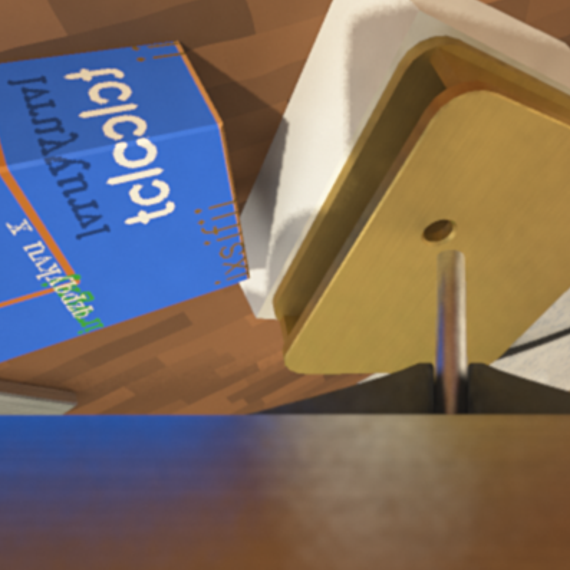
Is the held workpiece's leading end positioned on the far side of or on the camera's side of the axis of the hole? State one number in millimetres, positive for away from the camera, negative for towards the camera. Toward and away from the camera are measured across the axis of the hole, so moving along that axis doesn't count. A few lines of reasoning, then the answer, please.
Leading end at (450, 258), hole at (439, 233)
Gap along the axis ≈ 7.1 mm
Pushed straight in, it lands at (439, 235)
Its miss has a component of 1.8 px away from the camera
Scale that way ≈ 2.83 px/mm
Offset = 1.8 / 2.83 = 0.6 mm
Answer: 0.6

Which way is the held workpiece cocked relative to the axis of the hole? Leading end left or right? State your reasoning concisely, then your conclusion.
Leading end at (450, 258)
30 mm back along its center line: (450, 389)
If it were straight, that would be at (507, 377)
The difference has a component of 55.9 px left
At about 5.43 px/mm, that's 55.9 / 5.43 = 10.3 mm
Its back end leans asin(10.3 / 30) = 20° that way, so its leading end points right
Answer: Right
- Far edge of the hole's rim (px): (443, 242)
